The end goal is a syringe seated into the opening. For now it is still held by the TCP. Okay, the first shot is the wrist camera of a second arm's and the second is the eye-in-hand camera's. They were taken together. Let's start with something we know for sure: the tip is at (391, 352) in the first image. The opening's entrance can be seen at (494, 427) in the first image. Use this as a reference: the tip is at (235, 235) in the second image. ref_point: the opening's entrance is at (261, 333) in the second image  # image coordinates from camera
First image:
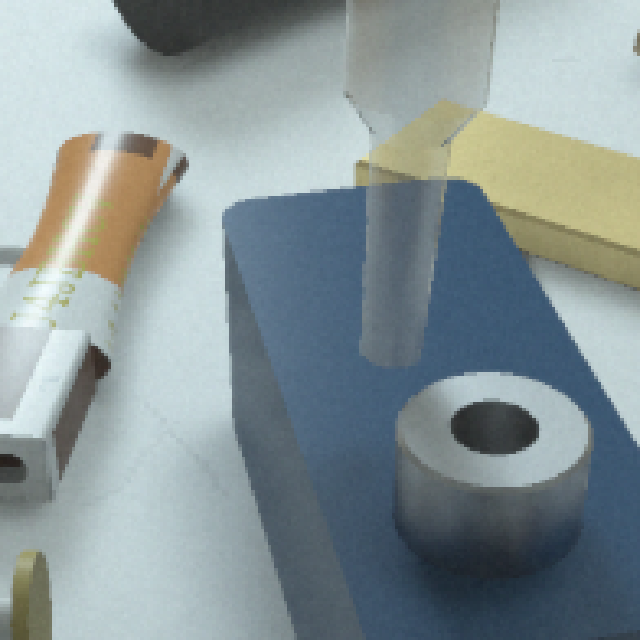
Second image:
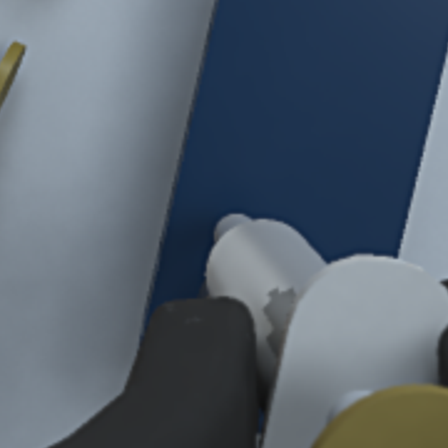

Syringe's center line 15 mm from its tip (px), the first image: (407, 171)
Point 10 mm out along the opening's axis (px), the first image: (504, 313)
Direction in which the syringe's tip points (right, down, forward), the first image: [-0.06, 0.83, 0.56]
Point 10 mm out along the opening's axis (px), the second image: (264, 362)
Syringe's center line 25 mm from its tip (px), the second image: (266, 282)
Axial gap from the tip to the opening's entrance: 0 mm
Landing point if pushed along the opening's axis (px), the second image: (235, 234)
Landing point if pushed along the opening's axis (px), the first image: (391, 357)
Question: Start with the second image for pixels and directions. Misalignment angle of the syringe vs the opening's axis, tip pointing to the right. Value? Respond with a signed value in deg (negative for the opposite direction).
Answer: -6
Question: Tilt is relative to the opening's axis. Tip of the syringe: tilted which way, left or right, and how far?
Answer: 6° to the left
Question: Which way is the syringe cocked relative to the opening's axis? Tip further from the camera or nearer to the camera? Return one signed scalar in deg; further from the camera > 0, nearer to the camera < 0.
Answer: 3
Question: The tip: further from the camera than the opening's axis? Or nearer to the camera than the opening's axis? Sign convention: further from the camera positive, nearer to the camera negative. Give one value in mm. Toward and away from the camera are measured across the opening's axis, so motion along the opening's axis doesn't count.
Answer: -11
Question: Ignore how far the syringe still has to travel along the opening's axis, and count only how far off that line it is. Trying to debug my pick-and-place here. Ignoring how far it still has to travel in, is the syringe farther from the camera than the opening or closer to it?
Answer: Closer
